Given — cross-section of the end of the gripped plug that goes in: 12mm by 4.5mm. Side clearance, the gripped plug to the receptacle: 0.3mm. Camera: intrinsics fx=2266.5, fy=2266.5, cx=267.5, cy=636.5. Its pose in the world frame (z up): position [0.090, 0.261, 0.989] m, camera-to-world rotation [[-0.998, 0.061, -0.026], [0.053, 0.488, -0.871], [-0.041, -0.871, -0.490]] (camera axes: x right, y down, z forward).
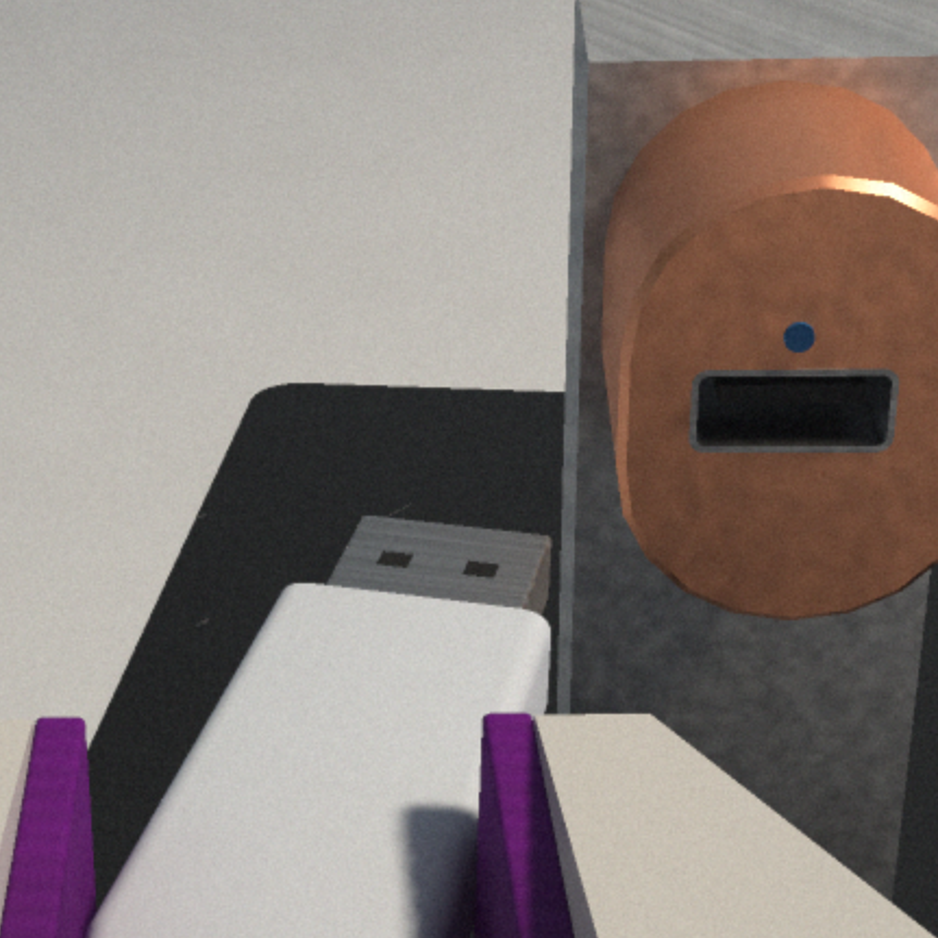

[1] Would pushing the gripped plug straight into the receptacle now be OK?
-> No. Swing the gripped plug's tail end 11° right and 2° farther from the camera, pivoting on its tip. Move the gripped plug 22.5 mm right. Then push it straight in.
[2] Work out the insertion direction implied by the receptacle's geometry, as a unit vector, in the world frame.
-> [-0.13, -0.99, 0.00]
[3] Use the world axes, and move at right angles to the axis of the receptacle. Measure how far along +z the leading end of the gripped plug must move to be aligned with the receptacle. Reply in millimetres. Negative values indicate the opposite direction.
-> +3.5
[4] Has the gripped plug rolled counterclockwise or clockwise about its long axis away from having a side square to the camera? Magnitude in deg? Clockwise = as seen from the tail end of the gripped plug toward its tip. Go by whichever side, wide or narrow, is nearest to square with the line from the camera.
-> counterclockwise, 20°
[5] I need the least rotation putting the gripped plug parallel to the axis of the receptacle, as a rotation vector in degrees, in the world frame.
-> [-1, 0, 11]
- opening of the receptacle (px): (792, 411)
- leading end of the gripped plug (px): (455, 555)
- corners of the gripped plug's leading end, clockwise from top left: (362, 513), (552, 534), (548, 598), (362, 576)
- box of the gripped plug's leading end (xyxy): [362, 513, 552, 598]
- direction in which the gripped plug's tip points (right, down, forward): [0.27, -0.47, 0.84]
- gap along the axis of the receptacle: 14.2 mm
